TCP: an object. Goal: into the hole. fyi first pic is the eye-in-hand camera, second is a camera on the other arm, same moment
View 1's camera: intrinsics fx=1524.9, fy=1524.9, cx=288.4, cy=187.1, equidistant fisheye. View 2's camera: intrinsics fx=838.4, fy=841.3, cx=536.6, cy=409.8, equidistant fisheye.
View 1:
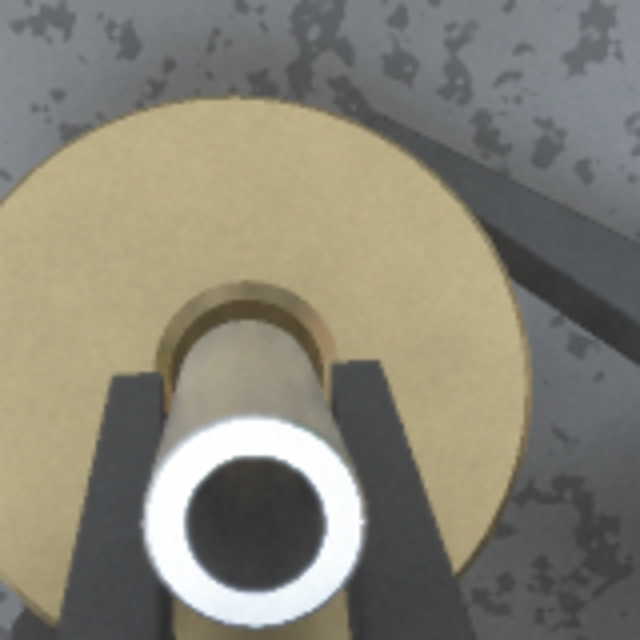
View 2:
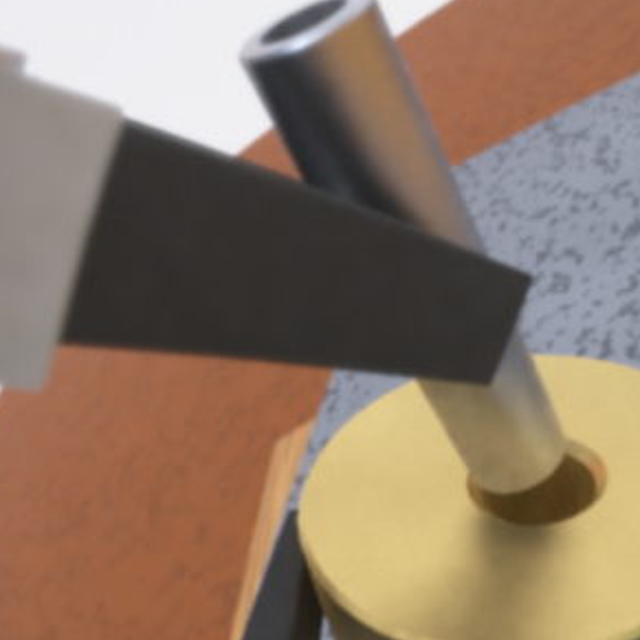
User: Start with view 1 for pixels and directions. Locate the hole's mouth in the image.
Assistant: [247, 370]
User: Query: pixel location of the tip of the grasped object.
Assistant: [247, 388]
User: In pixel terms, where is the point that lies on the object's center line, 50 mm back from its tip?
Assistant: [252, 480]
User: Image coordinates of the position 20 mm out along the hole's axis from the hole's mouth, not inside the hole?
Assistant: [246, 330]
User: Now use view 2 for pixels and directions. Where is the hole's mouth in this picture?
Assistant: [536, 477]
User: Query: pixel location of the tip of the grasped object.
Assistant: [516, 450]
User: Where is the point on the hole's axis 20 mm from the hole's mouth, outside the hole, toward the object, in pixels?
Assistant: [528, 358]
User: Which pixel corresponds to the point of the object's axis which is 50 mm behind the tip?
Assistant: [363, 143]
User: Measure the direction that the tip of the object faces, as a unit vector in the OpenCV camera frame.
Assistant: [0.29, 0.65, 0.70]
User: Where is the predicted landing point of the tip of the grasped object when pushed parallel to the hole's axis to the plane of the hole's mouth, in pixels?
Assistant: [519, 486]
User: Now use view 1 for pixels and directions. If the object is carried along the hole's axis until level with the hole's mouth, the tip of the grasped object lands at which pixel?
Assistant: [247, 399]
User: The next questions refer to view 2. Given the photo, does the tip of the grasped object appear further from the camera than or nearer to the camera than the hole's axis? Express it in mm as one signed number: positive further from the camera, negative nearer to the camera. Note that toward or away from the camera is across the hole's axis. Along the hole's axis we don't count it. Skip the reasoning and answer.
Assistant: -2
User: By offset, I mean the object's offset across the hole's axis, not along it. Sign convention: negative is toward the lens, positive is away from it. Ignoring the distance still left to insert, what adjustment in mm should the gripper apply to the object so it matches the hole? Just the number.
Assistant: 2
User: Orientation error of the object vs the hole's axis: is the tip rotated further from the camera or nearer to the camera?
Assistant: Further
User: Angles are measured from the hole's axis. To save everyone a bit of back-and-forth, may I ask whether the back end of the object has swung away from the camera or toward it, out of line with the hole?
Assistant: Toward
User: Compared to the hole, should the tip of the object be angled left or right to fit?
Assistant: Left.
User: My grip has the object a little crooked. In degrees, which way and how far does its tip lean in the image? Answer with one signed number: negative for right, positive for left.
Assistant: -15°
